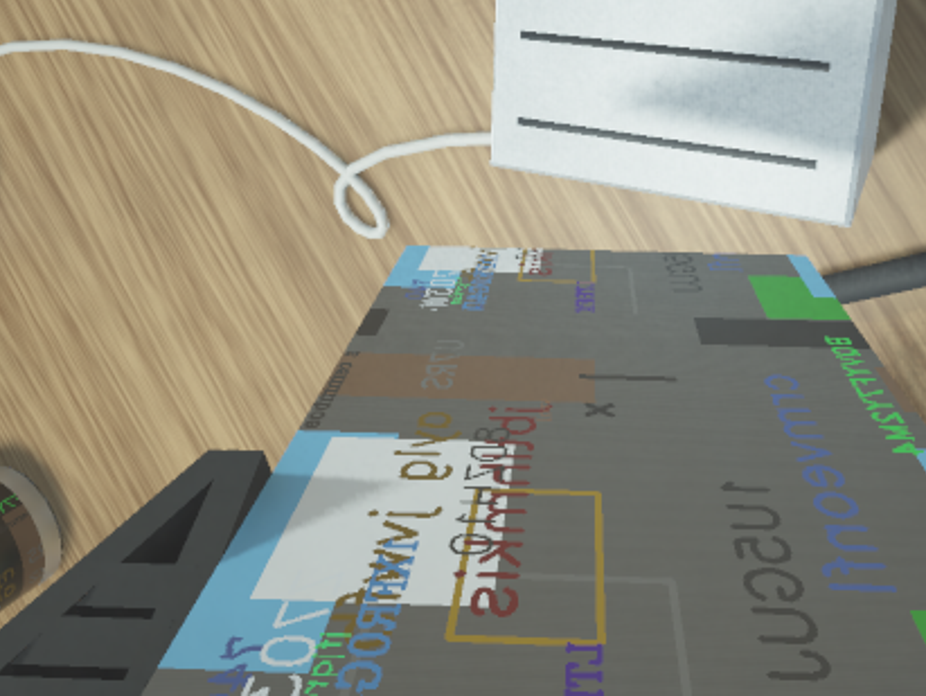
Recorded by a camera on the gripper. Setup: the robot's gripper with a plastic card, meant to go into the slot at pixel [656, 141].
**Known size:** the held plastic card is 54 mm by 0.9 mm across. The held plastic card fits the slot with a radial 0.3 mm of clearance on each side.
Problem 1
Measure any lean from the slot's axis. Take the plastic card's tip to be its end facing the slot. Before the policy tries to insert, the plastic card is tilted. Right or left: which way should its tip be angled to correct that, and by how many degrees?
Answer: Right, 22.0 degrees

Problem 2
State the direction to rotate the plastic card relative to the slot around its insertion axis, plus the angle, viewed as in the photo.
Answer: clockwise, 2.2°

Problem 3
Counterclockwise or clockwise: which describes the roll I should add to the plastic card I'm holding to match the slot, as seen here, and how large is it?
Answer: Clockwise, 2.2°.

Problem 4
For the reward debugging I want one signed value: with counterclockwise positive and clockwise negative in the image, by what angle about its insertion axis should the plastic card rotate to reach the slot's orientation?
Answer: -2.2°

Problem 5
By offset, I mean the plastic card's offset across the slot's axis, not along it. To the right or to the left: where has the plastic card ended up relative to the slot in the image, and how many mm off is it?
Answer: To the right, 4.7 mm

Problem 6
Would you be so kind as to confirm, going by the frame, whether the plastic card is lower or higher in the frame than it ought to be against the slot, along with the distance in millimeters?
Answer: Lower, 7.7 mm

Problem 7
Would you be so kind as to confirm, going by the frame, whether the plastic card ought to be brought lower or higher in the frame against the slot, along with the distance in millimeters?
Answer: Higher, 7.7 mm

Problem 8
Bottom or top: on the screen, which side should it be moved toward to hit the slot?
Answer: top
